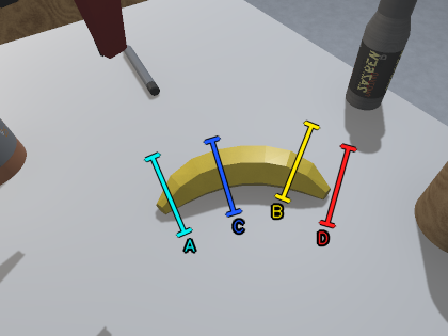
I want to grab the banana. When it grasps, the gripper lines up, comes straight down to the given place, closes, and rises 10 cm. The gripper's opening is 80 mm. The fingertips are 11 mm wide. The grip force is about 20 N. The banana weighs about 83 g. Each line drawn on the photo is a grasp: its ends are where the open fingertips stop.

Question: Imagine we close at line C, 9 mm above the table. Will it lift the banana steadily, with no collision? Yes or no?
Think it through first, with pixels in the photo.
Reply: Open fingertips: (211, 140) and (233, 212)
Way in: clear.
The fingers overlap it by 22 mm from their tips.
Width at the pads: 35 mm
Once gripped, the pads press on it head-on.
Weight: about 83 g
Center of mass: (242, 173), 19 mm horizontally from the middle of where it's gripped
The pads can hold that.
Answer: Yes
